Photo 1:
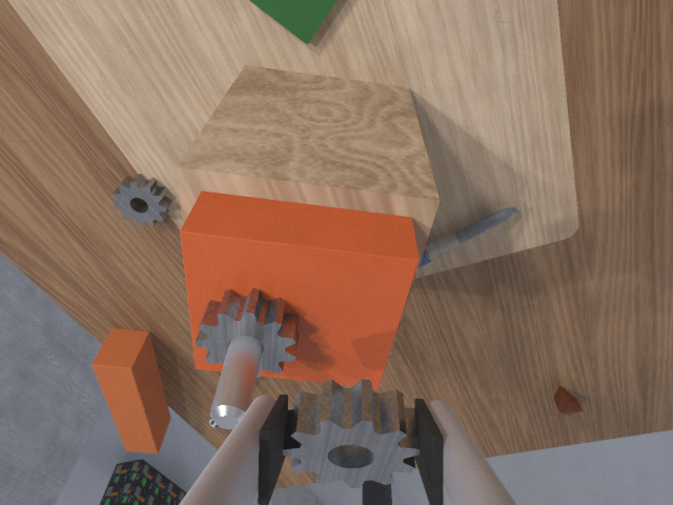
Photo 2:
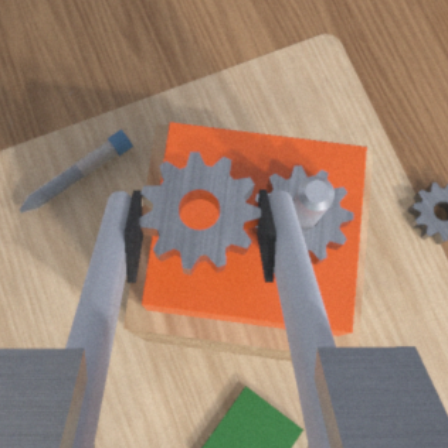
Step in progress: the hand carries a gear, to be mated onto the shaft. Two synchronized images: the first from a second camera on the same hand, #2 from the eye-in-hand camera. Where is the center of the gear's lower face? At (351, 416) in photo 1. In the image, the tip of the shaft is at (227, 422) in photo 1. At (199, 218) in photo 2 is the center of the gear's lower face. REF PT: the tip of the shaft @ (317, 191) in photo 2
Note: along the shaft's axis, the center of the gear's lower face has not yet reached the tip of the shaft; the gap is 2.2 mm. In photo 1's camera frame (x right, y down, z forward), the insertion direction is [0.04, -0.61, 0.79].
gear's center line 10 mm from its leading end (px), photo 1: (351, 453)
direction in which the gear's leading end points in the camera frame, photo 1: [0.04, -0.61, 0.79]
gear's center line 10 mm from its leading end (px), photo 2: (199, 210)
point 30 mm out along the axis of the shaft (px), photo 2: (337, 160)
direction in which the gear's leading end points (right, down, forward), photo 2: [0.00, 0.23, 0.97]
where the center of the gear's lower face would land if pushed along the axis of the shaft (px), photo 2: (199, 220)
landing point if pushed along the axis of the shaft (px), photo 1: (351, 409)
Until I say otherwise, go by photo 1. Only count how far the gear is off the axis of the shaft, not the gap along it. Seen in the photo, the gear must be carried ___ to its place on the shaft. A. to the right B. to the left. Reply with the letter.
B
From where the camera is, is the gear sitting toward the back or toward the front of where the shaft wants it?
front
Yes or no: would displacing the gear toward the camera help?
No
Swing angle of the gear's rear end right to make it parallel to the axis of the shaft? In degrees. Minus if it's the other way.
0
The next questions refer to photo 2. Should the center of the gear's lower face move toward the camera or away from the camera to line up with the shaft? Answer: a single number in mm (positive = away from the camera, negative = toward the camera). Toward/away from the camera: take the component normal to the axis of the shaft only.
20.5
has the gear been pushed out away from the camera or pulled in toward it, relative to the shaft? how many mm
pulled in toward the camera, 20.5 mm
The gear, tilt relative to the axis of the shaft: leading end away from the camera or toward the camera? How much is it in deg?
0°
